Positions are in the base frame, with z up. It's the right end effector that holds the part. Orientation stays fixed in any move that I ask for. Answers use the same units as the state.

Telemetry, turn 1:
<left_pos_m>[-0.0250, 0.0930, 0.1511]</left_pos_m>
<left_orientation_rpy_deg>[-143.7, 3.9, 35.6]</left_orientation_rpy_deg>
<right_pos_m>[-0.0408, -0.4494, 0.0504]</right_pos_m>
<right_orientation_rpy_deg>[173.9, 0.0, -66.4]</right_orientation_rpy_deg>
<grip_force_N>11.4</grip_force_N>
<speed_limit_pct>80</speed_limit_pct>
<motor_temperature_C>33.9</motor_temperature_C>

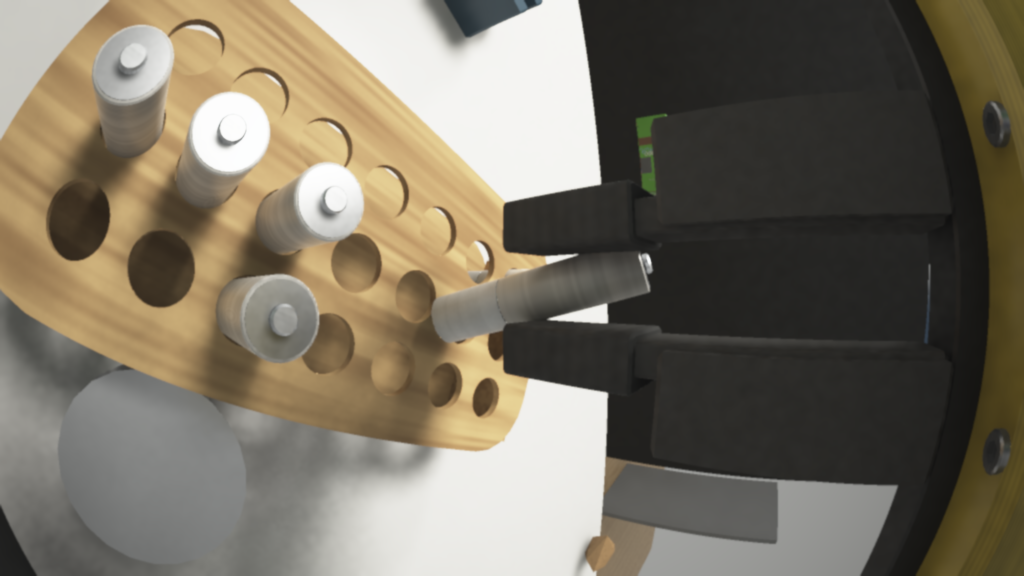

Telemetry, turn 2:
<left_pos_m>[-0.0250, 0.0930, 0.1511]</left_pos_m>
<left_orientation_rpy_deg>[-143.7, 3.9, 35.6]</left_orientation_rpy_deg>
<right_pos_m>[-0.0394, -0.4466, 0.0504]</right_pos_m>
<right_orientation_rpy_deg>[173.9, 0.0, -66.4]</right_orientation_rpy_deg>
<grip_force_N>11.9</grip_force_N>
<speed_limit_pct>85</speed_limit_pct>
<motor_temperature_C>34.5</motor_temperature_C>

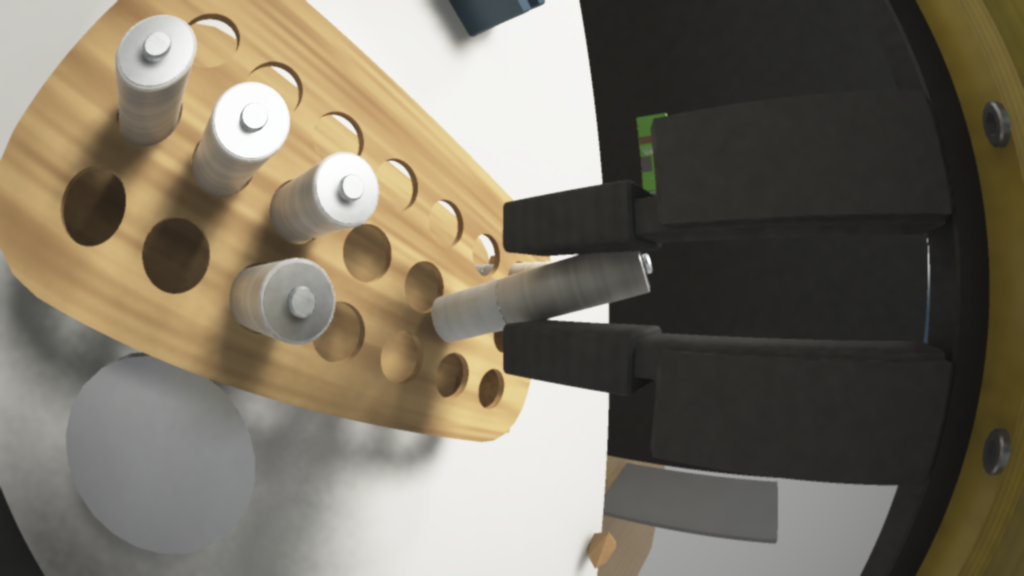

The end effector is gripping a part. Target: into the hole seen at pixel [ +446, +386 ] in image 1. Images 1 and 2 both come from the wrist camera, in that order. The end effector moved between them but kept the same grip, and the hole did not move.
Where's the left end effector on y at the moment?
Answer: 0.0930 m
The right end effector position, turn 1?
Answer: [-0.0408, -0.4494, 0.0504]
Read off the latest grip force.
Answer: 11.9 N
